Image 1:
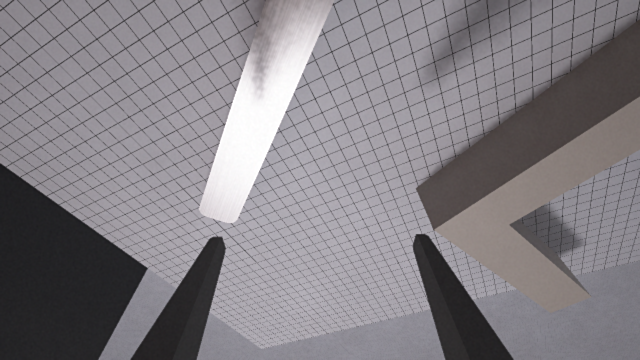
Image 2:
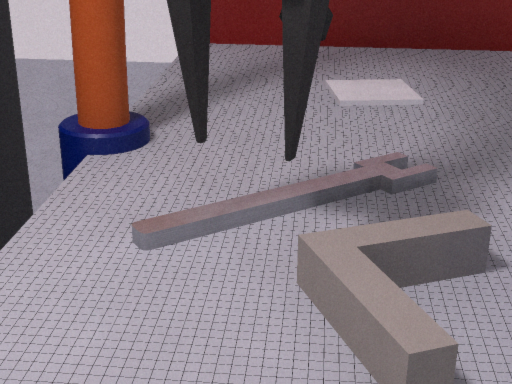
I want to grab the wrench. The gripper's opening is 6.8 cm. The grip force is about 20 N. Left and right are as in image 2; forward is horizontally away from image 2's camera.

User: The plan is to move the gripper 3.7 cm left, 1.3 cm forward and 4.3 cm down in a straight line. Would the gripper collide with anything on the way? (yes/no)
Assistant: no
